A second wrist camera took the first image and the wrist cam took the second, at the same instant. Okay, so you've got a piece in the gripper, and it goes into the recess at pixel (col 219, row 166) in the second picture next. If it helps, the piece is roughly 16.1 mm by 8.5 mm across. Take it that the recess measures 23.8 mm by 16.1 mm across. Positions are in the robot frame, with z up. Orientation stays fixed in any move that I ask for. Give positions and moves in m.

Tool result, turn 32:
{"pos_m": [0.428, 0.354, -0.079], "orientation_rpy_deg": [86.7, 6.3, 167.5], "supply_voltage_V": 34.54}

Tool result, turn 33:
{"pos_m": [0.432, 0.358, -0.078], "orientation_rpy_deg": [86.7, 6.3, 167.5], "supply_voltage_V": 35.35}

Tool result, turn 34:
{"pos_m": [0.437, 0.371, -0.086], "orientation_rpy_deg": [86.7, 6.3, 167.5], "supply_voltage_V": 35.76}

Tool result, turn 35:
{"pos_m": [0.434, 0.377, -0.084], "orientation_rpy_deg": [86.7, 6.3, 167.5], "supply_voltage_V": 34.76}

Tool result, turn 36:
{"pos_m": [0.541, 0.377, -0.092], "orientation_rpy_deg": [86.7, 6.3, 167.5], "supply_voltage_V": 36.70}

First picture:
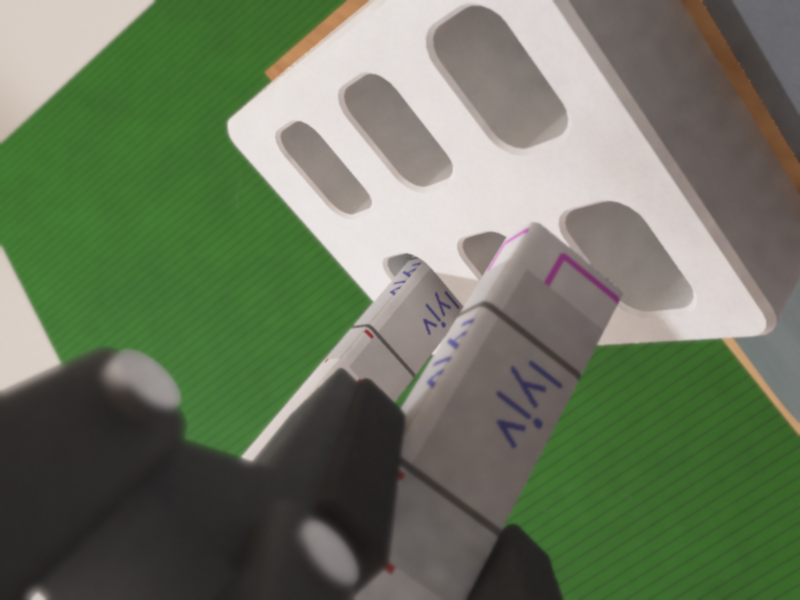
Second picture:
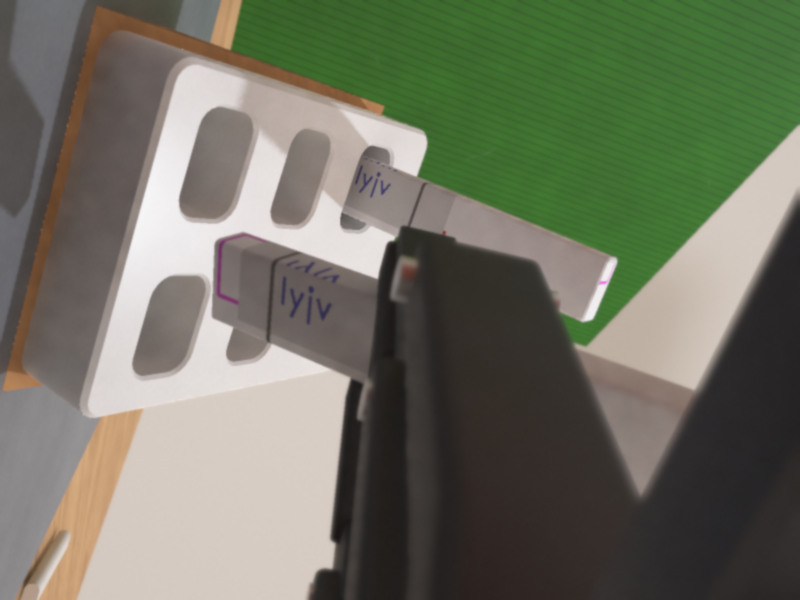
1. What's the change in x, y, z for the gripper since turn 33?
[0.109, 0.019, -0.014]

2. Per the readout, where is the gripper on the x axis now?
0.541
